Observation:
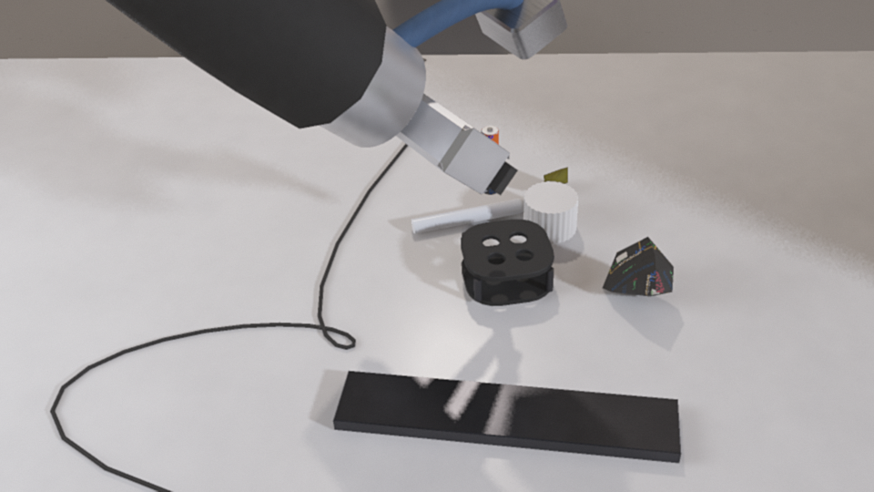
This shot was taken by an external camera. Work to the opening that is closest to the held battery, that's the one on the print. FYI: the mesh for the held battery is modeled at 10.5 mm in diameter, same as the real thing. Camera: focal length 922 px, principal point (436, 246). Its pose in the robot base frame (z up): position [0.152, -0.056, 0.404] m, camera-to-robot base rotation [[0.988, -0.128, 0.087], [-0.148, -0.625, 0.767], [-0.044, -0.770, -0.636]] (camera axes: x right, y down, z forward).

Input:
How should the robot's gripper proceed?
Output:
It's lined up and straight, so push it straight in.
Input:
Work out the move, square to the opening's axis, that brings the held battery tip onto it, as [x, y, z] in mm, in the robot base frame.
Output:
[0.0, 0.0, 0.0]
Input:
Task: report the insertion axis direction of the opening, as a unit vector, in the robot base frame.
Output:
[0.00, 0.00, -1.00]
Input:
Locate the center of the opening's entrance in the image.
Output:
(491, 240)
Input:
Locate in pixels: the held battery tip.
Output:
(490, 190)
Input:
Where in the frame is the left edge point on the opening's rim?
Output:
(482, 240)
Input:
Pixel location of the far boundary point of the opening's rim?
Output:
(490, 235)
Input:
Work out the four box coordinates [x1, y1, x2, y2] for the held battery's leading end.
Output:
[482, 185, 498, 195]
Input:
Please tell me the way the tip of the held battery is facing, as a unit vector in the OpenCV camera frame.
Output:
[0.05, 0.77, 0.64]
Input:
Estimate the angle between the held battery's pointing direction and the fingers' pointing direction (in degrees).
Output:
43°
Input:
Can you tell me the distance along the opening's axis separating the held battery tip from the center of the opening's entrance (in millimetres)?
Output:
40.4 mm
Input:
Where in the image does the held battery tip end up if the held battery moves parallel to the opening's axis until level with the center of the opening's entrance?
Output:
(491, 240)
